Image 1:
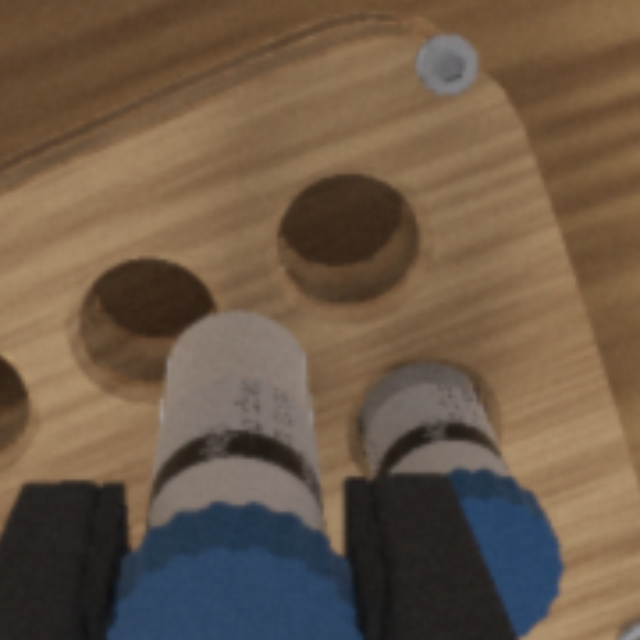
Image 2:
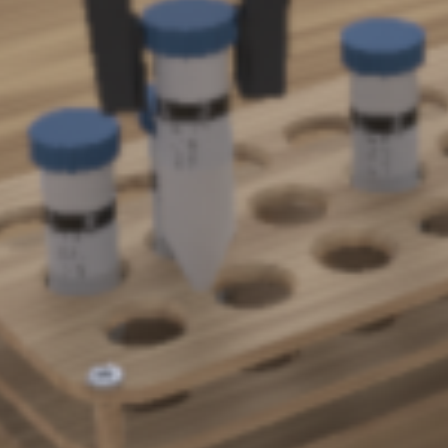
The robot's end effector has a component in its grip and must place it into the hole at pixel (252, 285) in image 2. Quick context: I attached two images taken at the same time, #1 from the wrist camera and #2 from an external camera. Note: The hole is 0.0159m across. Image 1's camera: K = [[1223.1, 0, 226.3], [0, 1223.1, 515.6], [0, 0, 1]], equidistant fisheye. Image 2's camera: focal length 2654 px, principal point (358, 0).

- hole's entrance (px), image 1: (148, 329)
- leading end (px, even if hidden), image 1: (237, 327)
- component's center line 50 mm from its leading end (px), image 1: (234, 588)
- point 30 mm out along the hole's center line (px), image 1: (127, 448)
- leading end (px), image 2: (202, 287)
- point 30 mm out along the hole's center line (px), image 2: (245, 148)
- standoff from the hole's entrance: 1 mm
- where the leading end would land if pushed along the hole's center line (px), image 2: (202, 292)
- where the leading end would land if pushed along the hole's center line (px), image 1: (237, 324)
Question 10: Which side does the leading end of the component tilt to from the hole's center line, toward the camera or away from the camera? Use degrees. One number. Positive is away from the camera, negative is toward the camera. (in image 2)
-2
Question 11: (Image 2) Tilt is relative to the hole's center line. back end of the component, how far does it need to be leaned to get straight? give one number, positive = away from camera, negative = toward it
-2°
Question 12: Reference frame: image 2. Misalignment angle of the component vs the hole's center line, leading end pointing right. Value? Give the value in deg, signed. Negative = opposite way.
0
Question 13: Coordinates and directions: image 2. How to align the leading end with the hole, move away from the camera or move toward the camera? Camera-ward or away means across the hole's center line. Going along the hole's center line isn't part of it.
away
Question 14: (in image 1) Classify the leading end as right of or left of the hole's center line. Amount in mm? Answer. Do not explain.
right, 10 mm
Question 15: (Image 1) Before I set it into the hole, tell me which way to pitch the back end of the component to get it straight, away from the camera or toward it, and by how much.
Toward the camera by 2°
